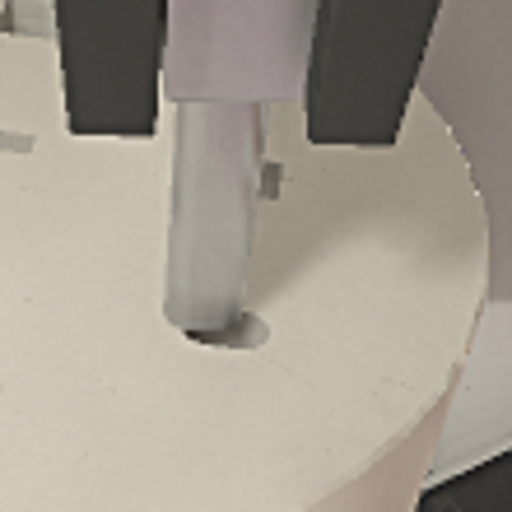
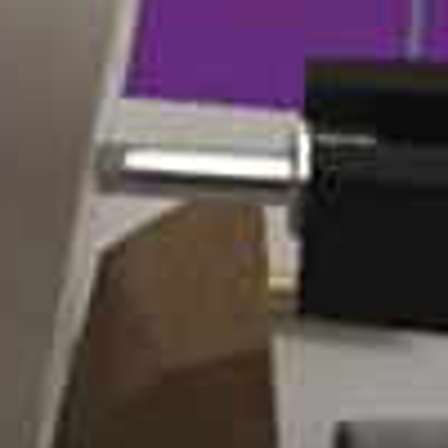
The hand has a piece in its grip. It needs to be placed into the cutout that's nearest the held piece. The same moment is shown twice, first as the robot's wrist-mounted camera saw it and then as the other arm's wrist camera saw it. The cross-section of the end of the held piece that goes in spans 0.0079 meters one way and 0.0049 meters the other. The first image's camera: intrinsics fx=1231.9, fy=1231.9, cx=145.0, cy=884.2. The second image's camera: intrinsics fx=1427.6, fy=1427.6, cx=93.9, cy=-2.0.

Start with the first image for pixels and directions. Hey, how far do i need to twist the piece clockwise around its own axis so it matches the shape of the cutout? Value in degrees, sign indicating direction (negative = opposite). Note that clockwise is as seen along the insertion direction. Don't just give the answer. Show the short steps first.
Across its tip, its midline runs from (163, 313) to (241, 313)
Matched to the cutout, that would run from (164, 308) to (241, 318)
So it's rolled about 11° anticlockwise
=> 11
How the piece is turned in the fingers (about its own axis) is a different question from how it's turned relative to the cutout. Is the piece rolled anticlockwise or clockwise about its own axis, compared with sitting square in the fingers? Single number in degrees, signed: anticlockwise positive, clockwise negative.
3
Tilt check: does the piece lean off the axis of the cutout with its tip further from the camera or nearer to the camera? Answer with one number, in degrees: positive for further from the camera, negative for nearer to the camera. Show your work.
If it were straight, the piece would be seen about 55° from end-on
It's seen about 47° from end-on
Its tail end leans 55 - 47 = 8° nearer to the camera, so its tip points further from the camera
=> 8
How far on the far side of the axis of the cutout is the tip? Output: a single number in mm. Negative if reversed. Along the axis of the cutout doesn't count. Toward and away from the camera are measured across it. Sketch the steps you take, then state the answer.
The first image: tip at (202, 313), cutout at (224, 327)
The second image: tip at (98, 167), cutout at (93, 169)
Let g be the gap along the axis, d the offset away from the first image's camera, and s the offset to the right in the first image
s ≈ -2.4 mm
In the first image it looks 1.0 mm out along the axis: 0.82 g + 0.58 d + 0.01 s = 1.0
In the second image it looks -0.3 mm across the axis (down is positive): 0.85 d + 0.53 s = -0.3
Solving: g = 0.4 mm, d = 1.1 mm
=> 1.1
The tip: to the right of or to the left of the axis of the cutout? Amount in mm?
2.4 mm left
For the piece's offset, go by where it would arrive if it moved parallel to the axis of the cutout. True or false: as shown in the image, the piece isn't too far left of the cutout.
False
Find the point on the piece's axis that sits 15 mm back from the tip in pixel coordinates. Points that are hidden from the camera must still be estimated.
(216, 177)
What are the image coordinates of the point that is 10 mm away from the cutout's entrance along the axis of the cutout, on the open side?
(238, 232)
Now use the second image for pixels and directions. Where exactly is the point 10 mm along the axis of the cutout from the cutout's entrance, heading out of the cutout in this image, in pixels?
(168, 183)
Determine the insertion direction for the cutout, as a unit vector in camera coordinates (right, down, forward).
[-0.98, -0.19, 0.05]
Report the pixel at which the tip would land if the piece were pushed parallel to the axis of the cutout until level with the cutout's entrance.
(94, 166)
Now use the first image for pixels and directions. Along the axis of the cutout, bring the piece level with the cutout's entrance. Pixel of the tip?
(202, 318)
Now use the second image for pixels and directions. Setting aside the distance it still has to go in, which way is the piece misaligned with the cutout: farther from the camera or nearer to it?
Farther
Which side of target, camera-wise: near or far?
Far.
